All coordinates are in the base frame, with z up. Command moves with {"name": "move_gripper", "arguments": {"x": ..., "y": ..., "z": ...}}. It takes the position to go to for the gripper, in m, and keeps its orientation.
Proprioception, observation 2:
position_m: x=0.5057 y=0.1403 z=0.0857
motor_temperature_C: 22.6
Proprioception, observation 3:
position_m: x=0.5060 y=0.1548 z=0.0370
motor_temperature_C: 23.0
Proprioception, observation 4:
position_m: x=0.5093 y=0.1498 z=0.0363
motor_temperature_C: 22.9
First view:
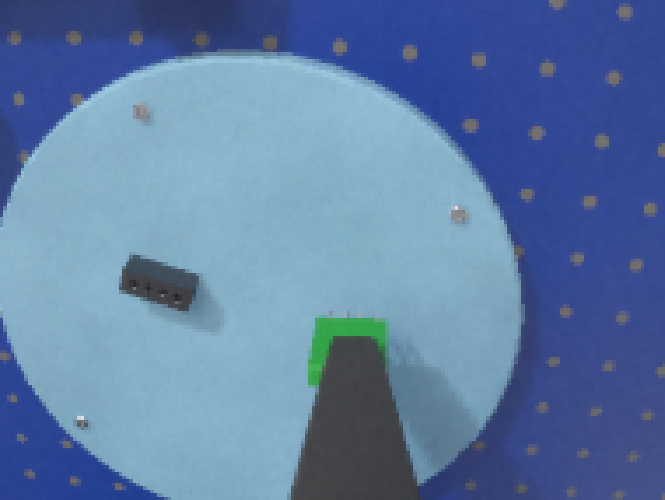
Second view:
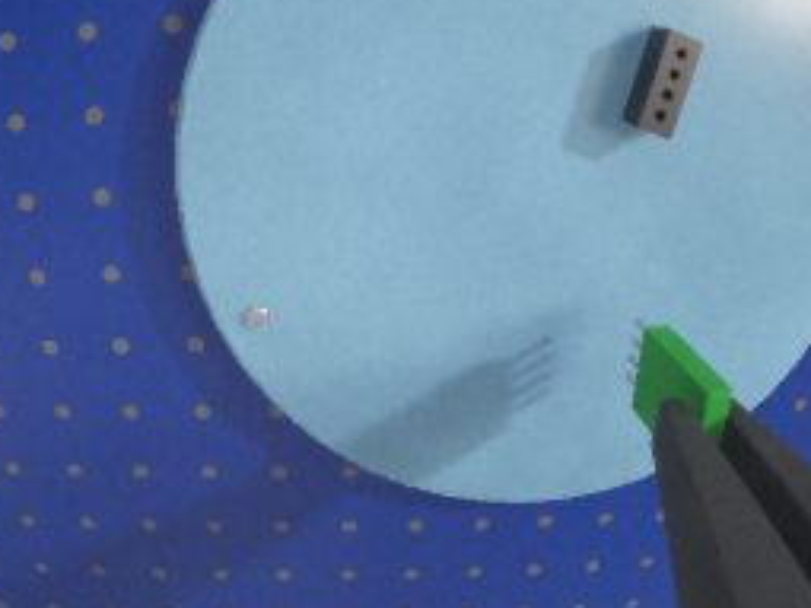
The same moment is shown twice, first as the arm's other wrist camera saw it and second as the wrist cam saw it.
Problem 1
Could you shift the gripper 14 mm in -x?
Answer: {"name": "move_gripper", "arguments": {"x": 0.4953, "y": 0.1498, "z": 0.0363}}
